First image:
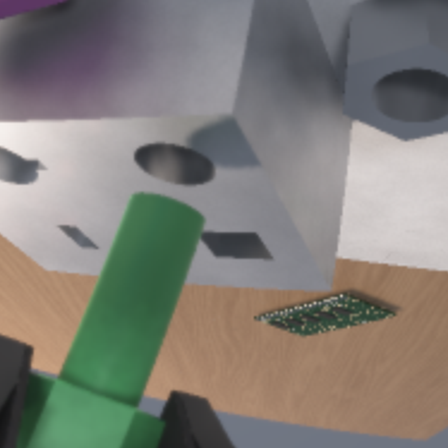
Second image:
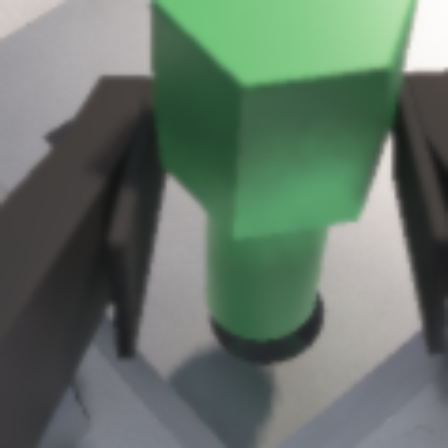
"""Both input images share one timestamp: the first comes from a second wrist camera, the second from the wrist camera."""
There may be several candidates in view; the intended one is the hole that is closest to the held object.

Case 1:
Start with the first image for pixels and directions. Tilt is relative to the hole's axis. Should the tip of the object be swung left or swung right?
It should be swung left.
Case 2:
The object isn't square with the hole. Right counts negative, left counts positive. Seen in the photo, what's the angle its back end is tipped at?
5°
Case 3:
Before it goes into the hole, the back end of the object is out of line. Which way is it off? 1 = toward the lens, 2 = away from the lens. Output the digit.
2
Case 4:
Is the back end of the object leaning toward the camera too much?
No
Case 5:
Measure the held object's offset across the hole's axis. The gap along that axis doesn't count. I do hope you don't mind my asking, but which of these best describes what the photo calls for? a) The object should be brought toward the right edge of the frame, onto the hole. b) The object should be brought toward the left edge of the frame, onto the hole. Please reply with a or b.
b
